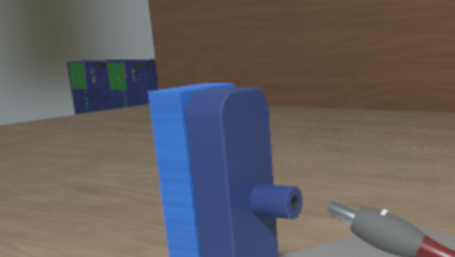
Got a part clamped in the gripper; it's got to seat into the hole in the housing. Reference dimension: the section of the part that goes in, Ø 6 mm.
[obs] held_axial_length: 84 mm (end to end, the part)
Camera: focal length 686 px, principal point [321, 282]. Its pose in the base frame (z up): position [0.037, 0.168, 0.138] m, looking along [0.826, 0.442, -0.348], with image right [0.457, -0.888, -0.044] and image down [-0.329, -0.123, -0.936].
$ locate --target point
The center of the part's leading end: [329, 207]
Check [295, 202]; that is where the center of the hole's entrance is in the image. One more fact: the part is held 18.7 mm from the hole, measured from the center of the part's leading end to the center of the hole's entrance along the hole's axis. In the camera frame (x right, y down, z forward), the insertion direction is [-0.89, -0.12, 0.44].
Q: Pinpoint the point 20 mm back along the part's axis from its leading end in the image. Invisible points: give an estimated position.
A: [375, 227]
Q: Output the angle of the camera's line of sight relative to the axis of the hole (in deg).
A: 61
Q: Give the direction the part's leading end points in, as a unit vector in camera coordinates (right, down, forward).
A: [-0.89, -0.41, 0.19]
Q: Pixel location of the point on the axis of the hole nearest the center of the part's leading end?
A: [335, 206]
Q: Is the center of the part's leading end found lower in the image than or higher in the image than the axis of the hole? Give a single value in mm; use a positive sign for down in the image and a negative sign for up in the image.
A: 0.7
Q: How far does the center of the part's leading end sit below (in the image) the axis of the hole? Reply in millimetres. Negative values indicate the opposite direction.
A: 0.7
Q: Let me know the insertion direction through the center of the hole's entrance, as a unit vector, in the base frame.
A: [0.00, 1.00, 0.00]
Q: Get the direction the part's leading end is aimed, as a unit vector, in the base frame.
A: [-0.11, 0.93, 0.36]
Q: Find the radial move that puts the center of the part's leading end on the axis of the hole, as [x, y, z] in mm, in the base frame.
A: [4.9, 0.0, -0.6]
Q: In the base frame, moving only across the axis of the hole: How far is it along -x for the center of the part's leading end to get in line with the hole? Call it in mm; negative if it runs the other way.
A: -4.9
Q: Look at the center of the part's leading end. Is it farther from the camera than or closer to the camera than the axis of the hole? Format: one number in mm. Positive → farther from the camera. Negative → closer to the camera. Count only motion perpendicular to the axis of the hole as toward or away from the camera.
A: -4.9
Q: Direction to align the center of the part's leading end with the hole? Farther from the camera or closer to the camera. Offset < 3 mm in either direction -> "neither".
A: farther
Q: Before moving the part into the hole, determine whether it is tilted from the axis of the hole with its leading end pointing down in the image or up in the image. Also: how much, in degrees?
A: 18° up
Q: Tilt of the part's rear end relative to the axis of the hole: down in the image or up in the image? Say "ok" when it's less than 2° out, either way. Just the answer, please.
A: down
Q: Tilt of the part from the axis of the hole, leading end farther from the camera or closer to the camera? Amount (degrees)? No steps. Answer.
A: 13° closer
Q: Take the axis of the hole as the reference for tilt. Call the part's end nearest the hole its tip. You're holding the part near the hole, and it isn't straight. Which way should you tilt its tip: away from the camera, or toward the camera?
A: away
